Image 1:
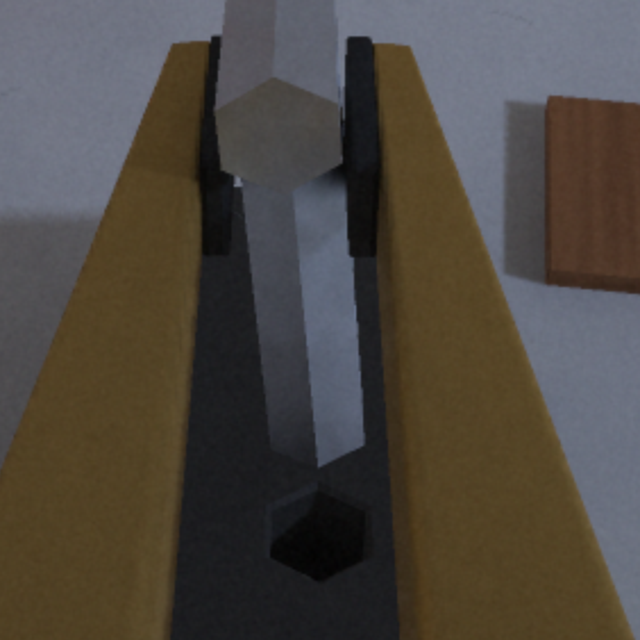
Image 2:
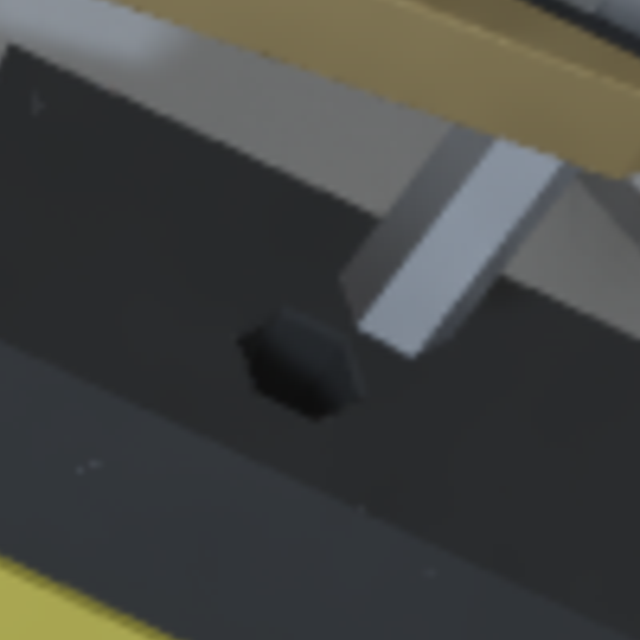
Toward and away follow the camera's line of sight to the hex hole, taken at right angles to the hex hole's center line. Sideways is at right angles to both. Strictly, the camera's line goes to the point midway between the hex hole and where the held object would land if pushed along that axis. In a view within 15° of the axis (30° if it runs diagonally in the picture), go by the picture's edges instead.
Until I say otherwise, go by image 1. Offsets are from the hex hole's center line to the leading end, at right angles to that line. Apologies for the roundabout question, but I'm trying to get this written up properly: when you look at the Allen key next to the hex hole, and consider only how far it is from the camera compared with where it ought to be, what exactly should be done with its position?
Move it closer to the camera
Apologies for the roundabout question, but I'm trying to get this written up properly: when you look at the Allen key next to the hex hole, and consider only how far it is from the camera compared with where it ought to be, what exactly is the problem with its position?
It's too far from the camera
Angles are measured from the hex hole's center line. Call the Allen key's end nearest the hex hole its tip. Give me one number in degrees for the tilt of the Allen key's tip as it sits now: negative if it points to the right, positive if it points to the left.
-4.9°
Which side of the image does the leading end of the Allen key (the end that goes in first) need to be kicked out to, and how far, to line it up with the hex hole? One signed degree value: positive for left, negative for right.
4.9°
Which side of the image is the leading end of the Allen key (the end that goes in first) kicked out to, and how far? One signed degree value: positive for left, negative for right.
-4.9°
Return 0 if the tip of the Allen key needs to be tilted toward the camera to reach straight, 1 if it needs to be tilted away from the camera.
1
